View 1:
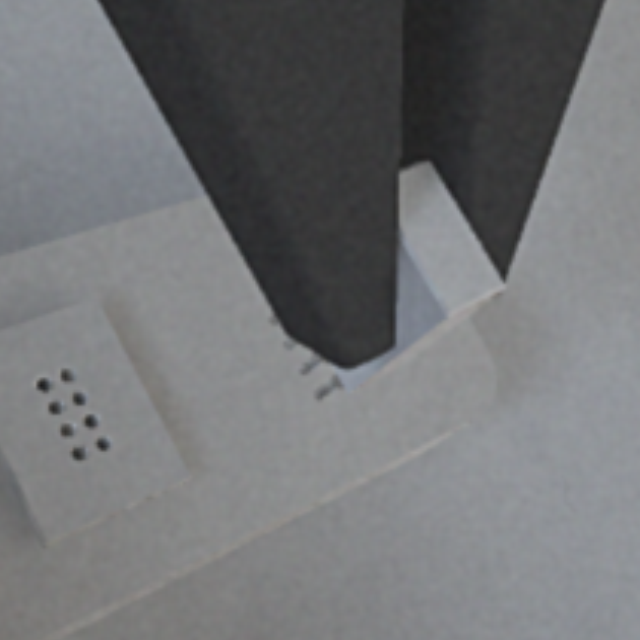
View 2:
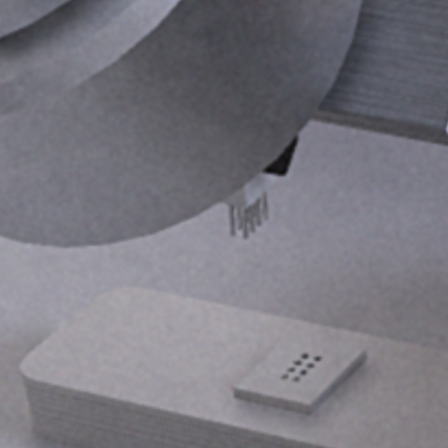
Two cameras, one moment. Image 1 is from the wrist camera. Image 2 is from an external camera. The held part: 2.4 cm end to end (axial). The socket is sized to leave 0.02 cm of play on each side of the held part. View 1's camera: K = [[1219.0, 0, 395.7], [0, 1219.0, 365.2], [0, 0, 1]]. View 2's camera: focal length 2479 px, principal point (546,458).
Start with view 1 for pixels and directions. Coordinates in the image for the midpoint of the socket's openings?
(73,413)

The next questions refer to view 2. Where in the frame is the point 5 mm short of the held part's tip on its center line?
(247,202)

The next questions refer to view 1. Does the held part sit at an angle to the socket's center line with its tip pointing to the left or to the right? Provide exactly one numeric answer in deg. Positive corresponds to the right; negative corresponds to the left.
1

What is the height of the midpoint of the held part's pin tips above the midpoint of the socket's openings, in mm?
23

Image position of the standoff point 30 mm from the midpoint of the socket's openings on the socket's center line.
(175,282)

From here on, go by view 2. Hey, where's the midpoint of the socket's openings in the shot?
(300,367)

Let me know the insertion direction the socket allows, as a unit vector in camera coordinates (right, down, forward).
[0.04, 0.83, 0.55]

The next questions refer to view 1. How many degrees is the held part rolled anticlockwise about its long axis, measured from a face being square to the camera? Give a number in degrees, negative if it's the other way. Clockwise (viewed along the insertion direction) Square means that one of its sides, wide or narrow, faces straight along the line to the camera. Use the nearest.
-13

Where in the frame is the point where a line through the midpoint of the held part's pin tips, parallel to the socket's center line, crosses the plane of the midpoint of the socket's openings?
(215,436)

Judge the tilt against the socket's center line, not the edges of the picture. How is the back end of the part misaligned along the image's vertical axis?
Tilted down

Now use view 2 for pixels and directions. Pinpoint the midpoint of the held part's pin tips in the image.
(249,227)

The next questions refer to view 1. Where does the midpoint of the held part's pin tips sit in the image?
(307,351)

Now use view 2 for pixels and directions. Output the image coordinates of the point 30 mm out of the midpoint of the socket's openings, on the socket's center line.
(283,220)

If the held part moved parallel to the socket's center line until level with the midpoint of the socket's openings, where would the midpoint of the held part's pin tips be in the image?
(262,334)

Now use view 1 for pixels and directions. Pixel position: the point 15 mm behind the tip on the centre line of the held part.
(384,283)

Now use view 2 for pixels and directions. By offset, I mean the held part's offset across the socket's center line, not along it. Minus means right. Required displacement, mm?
-6 mm

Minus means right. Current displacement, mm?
6 mm
